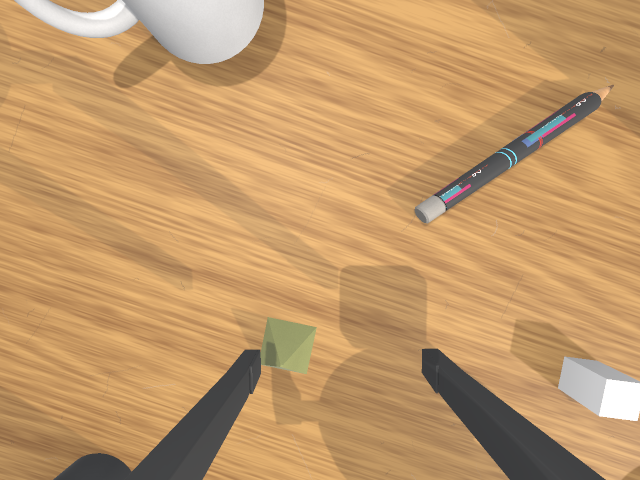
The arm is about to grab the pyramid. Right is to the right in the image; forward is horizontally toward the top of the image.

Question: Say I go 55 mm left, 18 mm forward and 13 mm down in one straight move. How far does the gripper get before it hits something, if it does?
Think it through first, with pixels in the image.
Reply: Path of the gripper's tip: [341, 361] to [247, 318]
Height above the table: 32 mm to 19 mm
Nothing is in the way.
Answer: All the way
